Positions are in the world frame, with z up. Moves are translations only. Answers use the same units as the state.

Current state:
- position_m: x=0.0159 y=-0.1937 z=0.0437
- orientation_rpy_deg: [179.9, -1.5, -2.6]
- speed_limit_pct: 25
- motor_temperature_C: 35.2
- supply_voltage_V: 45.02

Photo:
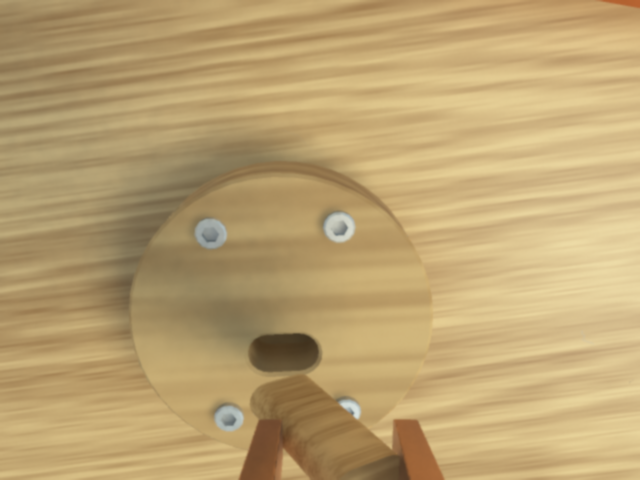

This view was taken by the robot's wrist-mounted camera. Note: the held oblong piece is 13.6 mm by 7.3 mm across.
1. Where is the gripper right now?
x=0.0159 y=-0.1937 z=0.0437

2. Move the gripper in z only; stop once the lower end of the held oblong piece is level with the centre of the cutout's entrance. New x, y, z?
x=0.0159 y=-0.1937 z=0.0303
